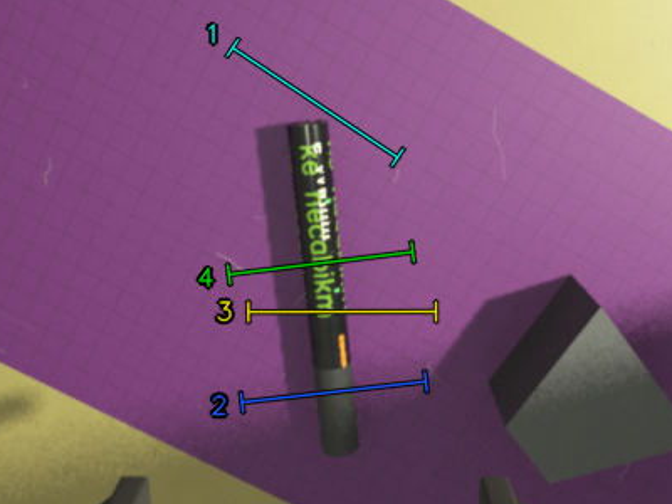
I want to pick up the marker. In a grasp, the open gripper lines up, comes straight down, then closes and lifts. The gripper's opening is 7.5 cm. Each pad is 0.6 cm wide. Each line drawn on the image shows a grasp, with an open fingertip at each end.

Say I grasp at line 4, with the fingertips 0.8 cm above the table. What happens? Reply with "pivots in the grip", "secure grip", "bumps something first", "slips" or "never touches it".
secure grip
